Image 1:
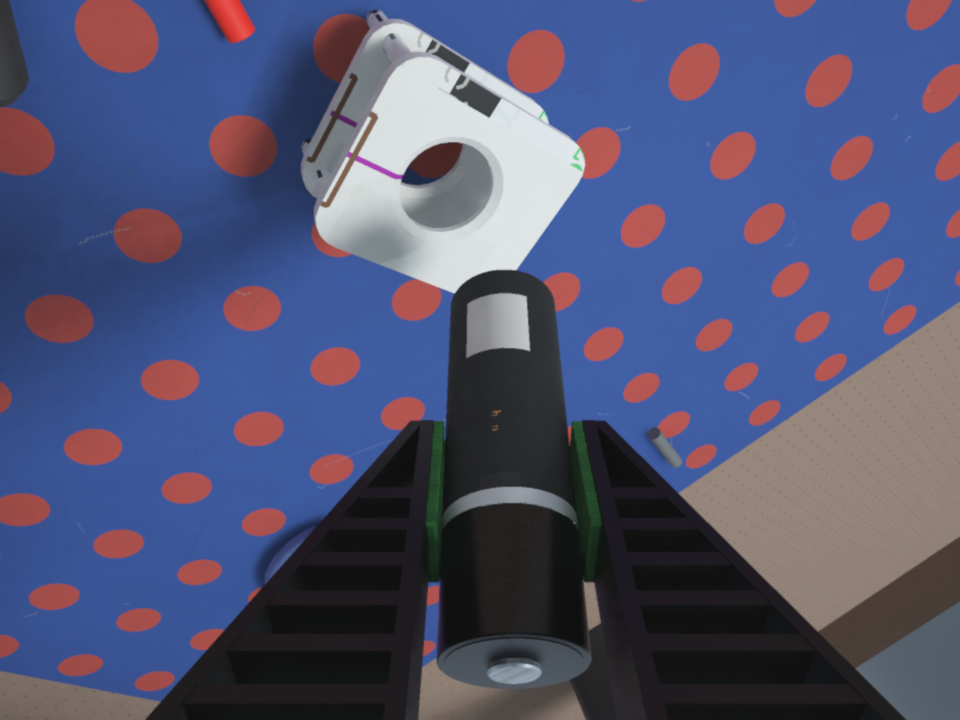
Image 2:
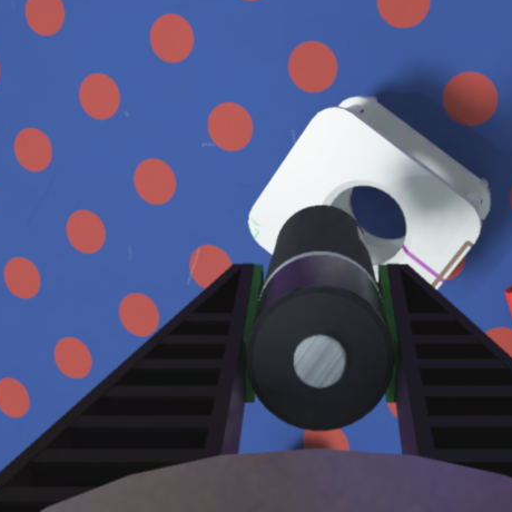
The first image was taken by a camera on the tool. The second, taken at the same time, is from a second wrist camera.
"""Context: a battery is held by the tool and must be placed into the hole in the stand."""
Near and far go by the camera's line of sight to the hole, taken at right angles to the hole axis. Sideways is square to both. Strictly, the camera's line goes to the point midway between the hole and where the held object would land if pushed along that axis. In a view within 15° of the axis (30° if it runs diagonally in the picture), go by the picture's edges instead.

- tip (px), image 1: [502, 307]
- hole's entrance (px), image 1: [449, 192]
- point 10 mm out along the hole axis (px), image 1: [461, 213]
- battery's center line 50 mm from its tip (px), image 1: [509, 531]
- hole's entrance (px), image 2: [364, 227]
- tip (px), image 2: [321, 249]
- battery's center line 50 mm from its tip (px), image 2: [320, 316]
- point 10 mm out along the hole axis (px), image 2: [354, 238]
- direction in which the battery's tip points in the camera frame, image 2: [0.00, -0.04, 1.00]
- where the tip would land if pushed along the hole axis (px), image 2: [364, 206]
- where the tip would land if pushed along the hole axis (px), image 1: [449, 214]

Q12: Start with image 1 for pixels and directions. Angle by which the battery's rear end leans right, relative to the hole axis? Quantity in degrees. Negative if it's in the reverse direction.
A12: -19

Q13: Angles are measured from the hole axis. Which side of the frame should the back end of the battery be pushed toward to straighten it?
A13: Right

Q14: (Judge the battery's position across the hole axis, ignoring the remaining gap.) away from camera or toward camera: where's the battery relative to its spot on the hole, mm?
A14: away from camera, 5.4 mm
